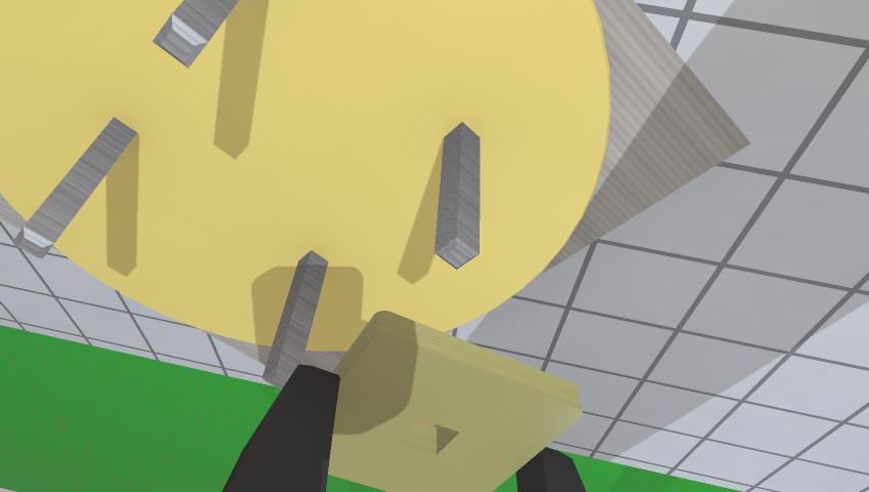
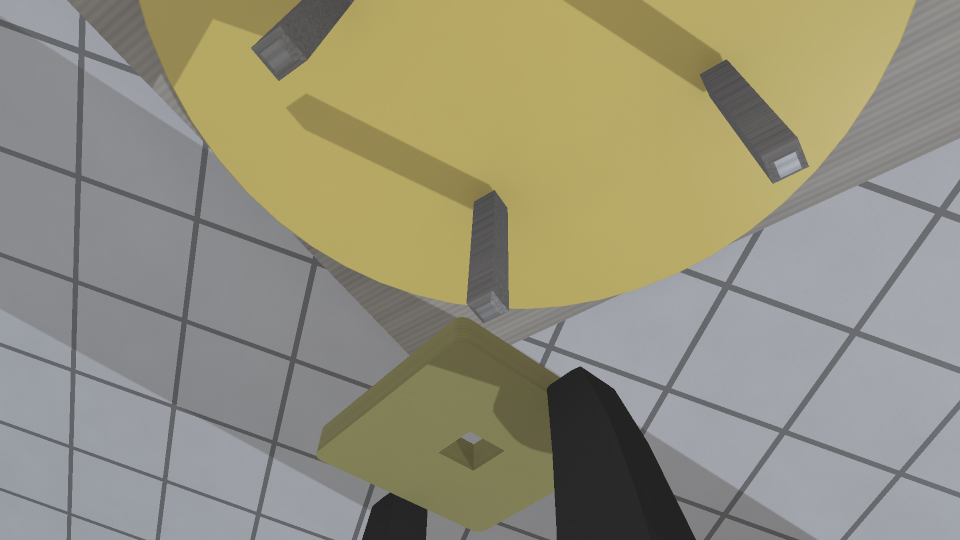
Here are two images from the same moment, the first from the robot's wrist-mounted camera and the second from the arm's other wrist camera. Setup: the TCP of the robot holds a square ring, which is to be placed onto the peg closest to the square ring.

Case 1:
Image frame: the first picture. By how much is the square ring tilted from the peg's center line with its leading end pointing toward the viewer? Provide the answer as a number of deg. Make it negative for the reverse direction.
-2
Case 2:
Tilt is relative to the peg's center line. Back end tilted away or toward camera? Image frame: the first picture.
toward
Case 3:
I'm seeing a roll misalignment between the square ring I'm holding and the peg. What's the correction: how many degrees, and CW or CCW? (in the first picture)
14° CW
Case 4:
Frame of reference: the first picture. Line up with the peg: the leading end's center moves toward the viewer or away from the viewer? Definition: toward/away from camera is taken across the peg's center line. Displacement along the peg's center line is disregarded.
toward
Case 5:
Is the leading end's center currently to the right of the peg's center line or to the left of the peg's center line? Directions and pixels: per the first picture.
left
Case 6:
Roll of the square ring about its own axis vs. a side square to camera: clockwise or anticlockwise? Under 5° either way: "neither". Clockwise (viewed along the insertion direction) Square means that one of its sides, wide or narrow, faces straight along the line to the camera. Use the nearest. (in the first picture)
clockwise
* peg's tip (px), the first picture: (456, 258)
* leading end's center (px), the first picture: (428, 410)
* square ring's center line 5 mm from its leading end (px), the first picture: (427, 436)
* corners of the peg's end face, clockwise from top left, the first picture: (443, 257), (456, 248), (469, 258), (456, 267)
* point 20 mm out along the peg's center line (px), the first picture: (453, 333)
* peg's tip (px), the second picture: (487, 311)
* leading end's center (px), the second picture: (471, 425)
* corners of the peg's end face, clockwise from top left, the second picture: (475, 309), (490, 302), (499, 313), (485, 321)
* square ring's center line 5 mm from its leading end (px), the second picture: (471, 451)
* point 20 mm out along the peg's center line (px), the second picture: (485, 379)
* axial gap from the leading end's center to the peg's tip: 34.6 mm
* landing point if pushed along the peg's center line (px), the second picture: (478, 296)
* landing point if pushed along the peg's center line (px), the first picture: (438, 267)
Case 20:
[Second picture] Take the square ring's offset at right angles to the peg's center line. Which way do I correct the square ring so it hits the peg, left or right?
right
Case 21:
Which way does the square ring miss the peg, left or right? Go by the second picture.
left
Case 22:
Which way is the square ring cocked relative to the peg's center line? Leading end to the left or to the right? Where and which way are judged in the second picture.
left
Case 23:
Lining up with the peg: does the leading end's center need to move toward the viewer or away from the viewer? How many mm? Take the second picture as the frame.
away, 4.1 mm
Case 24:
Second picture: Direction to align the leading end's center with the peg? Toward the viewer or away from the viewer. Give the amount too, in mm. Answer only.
away, 4.1 mm
